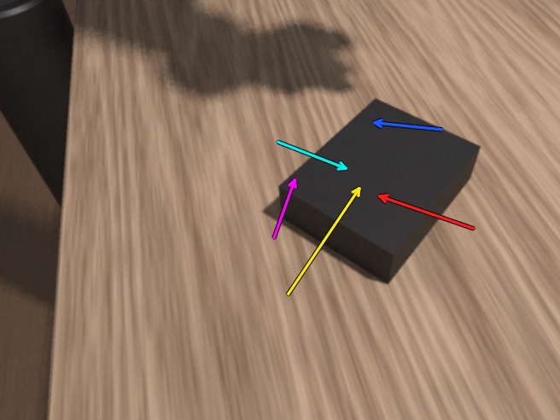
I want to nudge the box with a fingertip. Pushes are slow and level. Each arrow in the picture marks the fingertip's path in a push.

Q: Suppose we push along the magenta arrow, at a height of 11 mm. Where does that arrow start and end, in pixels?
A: From (274, 237) to (294, 179)

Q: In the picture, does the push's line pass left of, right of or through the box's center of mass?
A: Left of it

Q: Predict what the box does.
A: It slides, and turns clockwise by about 25° (seen from above).
